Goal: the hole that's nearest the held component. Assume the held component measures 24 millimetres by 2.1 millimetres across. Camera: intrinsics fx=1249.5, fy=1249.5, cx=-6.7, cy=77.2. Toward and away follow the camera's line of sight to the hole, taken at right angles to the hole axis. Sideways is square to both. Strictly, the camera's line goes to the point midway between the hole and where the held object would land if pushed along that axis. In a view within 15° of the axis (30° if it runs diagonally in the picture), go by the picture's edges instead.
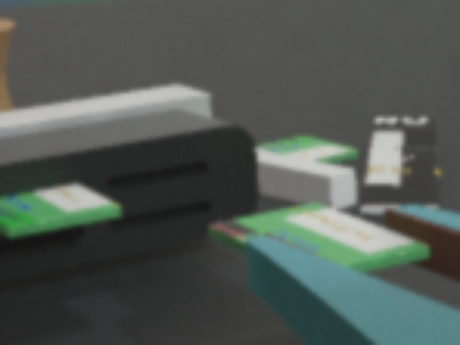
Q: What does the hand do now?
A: It's lined up and straight, so guide it straight in.
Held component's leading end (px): [262, 219]
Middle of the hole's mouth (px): [158, 175]
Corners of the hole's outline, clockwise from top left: [107, 178], [207, 160], [207, 172], [108, 191]
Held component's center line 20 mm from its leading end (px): [326, 246]
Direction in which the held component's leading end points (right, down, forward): [-0.36, -0.13, 0.92]
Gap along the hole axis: 40 mm
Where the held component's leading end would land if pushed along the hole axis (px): [158, 175]
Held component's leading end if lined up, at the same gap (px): [261, 219]
